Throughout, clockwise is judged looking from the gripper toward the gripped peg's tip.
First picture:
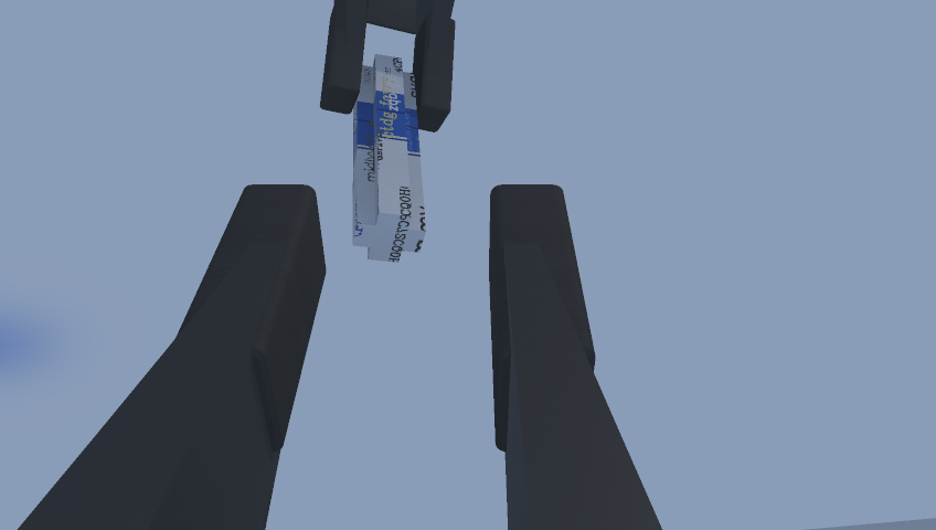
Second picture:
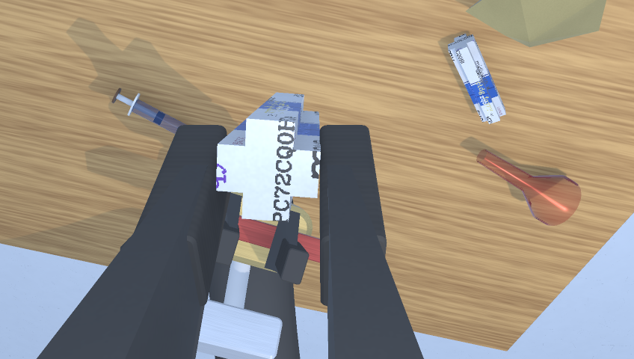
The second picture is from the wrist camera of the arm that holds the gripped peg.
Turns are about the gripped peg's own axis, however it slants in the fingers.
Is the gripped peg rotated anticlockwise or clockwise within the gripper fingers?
Clockwise

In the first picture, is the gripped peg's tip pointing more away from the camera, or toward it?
Toward

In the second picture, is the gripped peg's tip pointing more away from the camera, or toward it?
Away
